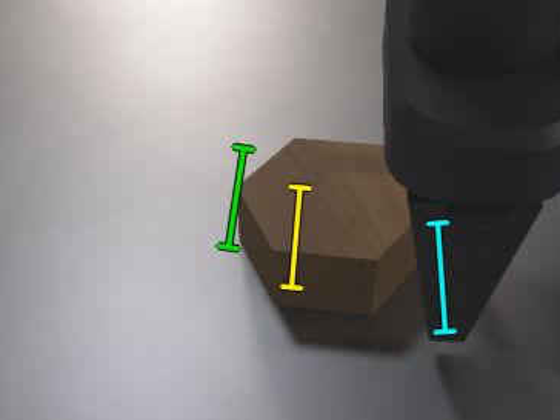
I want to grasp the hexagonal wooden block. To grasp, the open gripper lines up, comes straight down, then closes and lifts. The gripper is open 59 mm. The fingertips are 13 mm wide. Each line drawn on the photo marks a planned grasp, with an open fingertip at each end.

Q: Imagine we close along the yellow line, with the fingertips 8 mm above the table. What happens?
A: A finger hits the hexagonal wooden block on the way in.
